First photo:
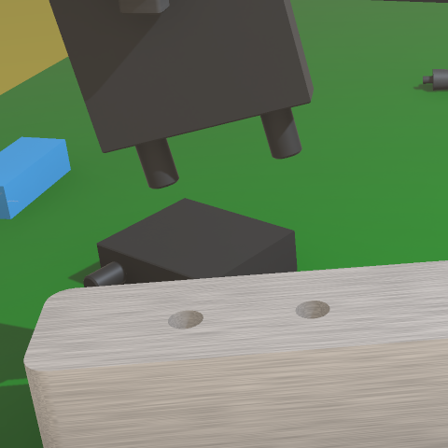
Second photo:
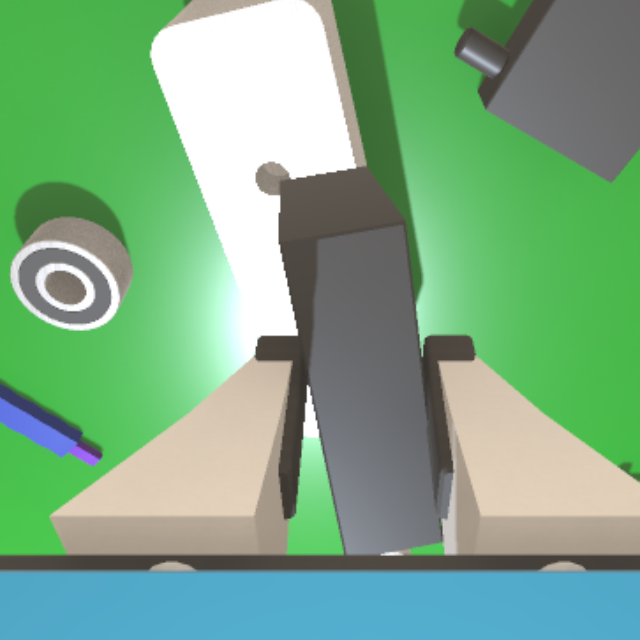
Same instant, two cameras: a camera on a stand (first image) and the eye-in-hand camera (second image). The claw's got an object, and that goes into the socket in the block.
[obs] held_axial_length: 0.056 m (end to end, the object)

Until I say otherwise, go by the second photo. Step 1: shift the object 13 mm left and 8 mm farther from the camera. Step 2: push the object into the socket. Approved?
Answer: Not yet. Tilt the object's back end 4° left and 14° farther from the camera, pivoting on its leading end. Twist it 4° counterclockwise, as seen from its back end. Then make that move, and slide it straight in.
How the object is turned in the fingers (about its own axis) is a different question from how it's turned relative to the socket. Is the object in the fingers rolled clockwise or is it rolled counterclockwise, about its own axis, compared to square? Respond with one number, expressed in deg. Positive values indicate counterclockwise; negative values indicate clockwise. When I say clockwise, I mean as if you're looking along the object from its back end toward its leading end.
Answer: 9
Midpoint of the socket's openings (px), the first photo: (249, 314)
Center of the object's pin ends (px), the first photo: (226, 169)
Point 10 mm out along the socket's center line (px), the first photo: (246, 280)
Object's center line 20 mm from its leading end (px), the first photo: (202, 93)
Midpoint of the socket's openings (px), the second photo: (290, 236)
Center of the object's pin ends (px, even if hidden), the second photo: (340, 285)
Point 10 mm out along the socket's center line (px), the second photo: (287, 255)
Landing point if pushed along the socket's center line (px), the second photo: (343, 214)
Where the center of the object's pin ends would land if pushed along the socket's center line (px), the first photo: (238, 286)
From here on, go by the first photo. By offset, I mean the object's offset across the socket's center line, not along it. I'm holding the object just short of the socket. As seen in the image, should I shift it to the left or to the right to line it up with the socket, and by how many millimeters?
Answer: To the right, 2 mm
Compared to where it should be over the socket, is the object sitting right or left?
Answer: left
